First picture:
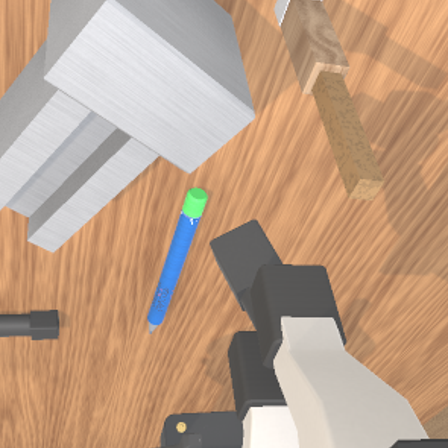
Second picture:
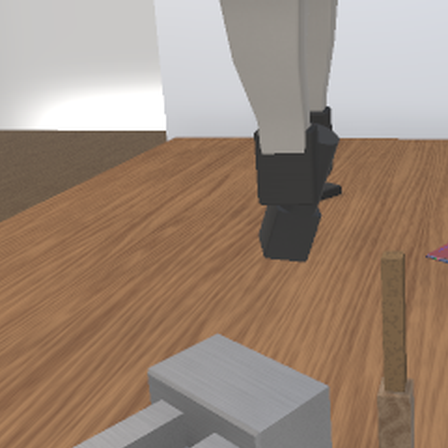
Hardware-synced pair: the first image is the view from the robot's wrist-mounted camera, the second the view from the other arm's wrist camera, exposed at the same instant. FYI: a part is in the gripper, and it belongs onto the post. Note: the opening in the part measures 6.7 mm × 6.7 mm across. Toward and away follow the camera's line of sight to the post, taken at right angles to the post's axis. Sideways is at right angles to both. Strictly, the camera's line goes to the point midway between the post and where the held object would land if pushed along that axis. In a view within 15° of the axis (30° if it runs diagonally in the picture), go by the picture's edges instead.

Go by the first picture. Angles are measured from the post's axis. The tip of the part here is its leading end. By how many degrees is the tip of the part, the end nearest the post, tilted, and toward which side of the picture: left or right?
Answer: 15° to the left

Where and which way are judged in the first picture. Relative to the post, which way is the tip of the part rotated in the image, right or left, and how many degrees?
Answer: Left, 15 degrees

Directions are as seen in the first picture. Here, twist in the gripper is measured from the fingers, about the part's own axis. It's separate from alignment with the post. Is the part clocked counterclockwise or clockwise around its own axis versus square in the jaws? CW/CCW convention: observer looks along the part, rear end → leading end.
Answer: counterclockwise

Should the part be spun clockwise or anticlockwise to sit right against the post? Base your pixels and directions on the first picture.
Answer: clockwise

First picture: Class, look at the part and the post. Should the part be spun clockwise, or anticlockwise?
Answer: clockwise

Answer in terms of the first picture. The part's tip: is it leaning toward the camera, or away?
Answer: toward

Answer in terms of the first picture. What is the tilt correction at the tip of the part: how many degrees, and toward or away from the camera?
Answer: 14° away from the camera

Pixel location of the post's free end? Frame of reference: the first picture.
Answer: [366, 190]

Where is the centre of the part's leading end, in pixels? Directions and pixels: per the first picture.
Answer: [235, 241]

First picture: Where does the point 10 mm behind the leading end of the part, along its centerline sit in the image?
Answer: [254, 274]

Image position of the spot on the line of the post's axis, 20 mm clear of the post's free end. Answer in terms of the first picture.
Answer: [390, 255]

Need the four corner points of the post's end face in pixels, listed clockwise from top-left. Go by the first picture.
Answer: [360, 179], [384, 181], [372, 200], [348, 198]

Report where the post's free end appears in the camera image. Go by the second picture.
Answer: [392, 255]

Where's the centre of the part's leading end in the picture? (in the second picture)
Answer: [282, 248]

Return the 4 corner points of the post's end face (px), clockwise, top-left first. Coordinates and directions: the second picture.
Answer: [383, 250], [404, 251], [401, 259], [380, 258]

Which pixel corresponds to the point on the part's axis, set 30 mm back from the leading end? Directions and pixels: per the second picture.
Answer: [312, 151]

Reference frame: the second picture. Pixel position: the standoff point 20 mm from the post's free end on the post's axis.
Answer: [391, 189]

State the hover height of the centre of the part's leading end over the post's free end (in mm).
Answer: 6.6 mm

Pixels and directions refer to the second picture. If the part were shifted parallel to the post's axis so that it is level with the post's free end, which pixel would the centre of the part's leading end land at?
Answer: [283, 271]

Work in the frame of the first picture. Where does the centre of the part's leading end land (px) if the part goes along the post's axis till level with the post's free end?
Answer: [232, 220]
